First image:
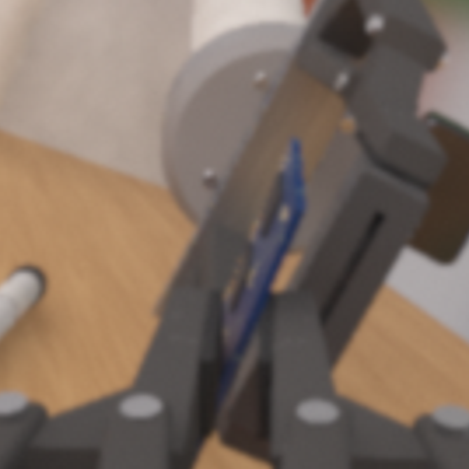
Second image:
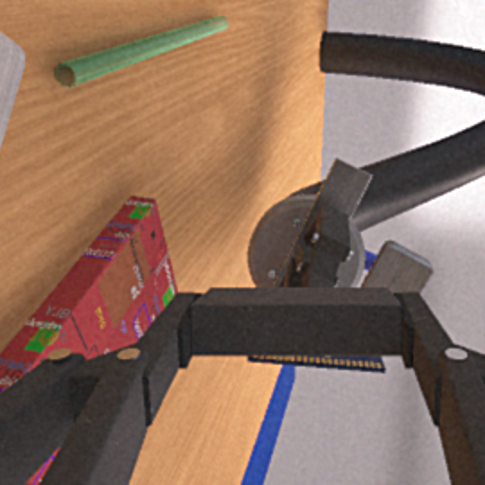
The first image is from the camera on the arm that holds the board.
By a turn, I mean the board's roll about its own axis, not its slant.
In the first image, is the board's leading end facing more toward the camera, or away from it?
Away
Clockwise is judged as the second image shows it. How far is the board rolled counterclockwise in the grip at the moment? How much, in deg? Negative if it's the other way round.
21
